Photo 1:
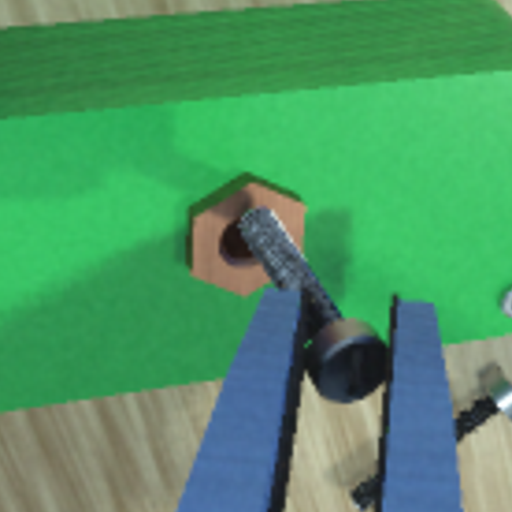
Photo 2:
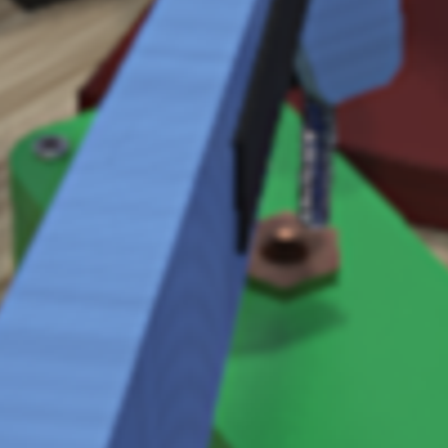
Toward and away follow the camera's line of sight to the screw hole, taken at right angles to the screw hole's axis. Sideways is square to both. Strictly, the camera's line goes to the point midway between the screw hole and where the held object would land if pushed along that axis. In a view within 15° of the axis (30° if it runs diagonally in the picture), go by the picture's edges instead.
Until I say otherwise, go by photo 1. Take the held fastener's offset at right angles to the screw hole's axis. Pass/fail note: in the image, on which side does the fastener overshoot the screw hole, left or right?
Right
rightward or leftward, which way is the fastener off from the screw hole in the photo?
rightward
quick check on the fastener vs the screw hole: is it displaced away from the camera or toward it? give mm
toward the camera, 3.3 mm
